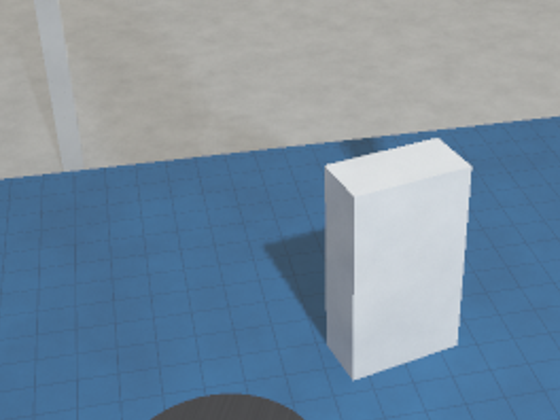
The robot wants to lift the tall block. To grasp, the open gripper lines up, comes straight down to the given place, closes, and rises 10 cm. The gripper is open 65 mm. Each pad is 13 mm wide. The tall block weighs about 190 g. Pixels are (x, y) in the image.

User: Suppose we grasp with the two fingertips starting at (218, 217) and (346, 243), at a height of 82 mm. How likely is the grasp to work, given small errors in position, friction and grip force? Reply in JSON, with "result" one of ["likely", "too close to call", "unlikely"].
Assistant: {"result": "unlikely"}
